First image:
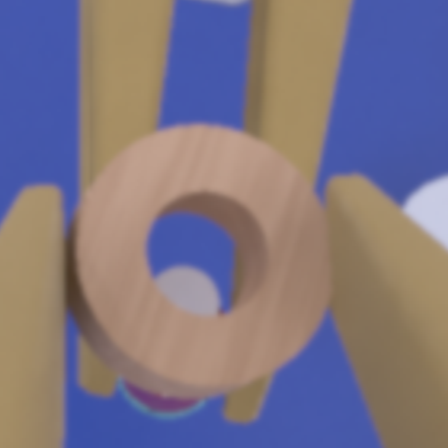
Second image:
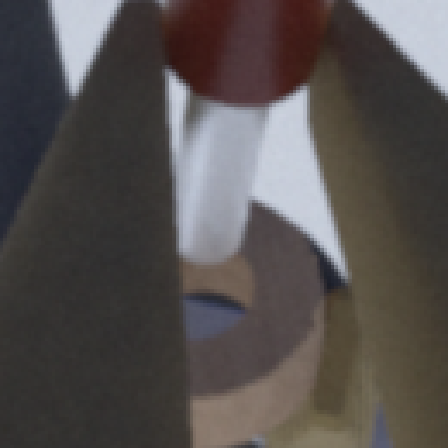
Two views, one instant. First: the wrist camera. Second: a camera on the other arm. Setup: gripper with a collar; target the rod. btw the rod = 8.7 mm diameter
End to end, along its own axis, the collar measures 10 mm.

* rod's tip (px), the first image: (182,302)
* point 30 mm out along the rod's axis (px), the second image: (177,369)
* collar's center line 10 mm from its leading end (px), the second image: (200,338)
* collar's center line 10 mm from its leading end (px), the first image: (207,253)
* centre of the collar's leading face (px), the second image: (193,287)
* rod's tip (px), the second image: (203,231)
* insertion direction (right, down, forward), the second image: [0.08, -0.69, -0.72]
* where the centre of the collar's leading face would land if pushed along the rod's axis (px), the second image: (200,248)
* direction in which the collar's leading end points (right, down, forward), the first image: [-0.21, 0.28, 0.94]
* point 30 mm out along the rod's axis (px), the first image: (194,256)
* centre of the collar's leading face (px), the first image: (185,271)

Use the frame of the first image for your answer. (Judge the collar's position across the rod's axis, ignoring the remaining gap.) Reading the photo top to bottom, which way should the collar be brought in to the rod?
Toward the bottom

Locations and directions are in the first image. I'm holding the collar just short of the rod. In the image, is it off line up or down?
up
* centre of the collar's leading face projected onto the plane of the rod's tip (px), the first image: (182,283)
